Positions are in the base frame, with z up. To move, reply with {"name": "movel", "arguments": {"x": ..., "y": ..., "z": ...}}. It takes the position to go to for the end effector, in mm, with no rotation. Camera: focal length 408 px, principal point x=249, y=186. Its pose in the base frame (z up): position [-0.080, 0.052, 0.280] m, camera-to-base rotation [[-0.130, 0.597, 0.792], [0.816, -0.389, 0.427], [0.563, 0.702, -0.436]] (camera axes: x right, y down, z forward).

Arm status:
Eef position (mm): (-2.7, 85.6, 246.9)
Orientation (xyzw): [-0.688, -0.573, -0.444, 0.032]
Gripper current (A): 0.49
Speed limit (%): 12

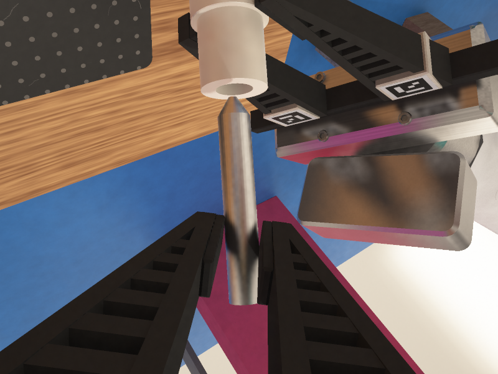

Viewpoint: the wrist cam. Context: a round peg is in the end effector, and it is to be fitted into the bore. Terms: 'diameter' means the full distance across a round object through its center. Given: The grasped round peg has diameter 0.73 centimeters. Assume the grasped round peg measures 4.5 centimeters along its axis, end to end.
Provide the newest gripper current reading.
0.49 A
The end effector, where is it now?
(-2.7, 85.6, 246.9)
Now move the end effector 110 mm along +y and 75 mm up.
{"name": "movel", "arguments": {"x": -2.7, "y": 195.6, "z": 321.9}}
